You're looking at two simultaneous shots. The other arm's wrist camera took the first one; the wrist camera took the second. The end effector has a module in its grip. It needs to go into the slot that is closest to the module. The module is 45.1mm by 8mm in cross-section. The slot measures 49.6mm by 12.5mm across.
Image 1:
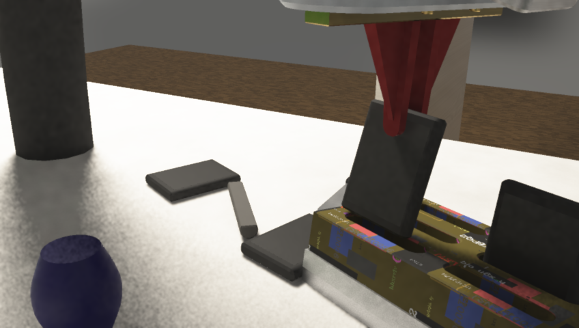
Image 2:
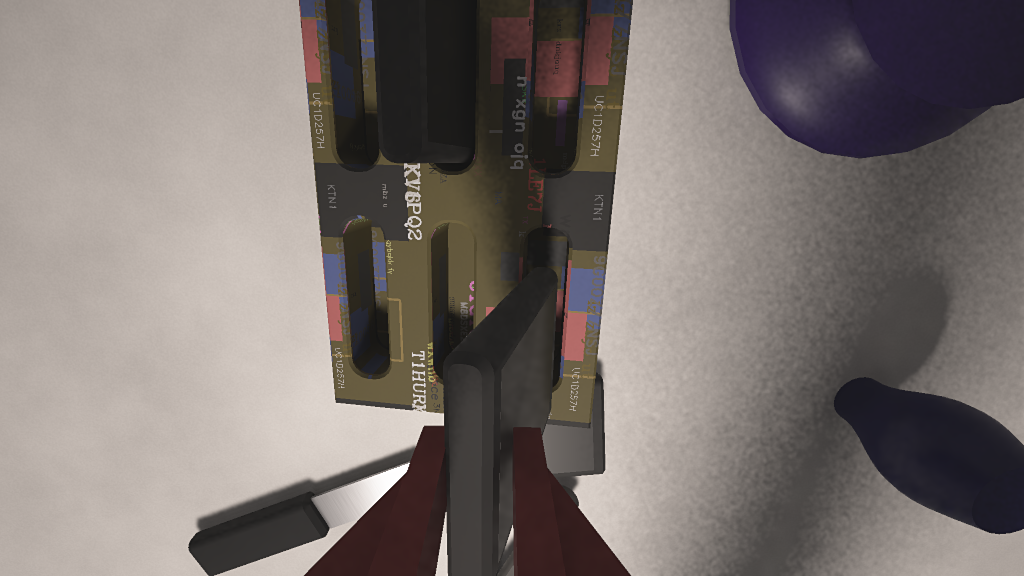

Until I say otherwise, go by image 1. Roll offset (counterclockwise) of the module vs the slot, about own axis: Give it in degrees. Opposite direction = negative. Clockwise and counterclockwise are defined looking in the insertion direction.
1
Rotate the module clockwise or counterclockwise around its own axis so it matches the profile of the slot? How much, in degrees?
1° clockwise
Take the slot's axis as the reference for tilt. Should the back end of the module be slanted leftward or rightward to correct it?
It should be slanted leftward.
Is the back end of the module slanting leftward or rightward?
It slants rightward.
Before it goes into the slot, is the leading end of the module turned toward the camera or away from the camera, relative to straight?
toward
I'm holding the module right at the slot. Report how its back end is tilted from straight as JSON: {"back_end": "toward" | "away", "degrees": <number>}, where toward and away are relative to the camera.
{"back_end": "away", "degrees": 7}
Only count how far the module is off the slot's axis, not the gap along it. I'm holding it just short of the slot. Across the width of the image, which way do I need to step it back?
To the right.
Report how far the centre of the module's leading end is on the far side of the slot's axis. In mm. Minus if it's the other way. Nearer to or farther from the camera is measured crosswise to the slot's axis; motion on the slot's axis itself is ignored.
4.8
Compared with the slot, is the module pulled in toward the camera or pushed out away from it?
Pushed out
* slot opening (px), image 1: (385, 231)
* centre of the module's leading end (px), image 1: (373, 222)
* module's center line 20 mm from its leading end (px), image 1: (385, 184)
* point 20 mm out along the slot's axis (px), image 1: (391, 193)
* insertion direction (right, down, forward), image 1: [-0.12, 0.95, 0.28]
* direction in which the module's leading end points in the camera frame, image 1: [-0.25, 0.95, 0.18]
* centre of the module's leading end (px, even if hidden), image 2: (541, 343)
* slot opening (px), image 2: (542, 314)
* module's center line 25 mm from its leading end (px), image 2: (519, 384)
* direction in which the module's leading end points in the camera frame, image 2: [0.29, -0.25, 0.93]
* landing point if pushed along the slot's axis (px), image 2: (541, 340)
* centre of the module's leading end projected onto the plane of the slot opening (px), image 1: (373, 225)
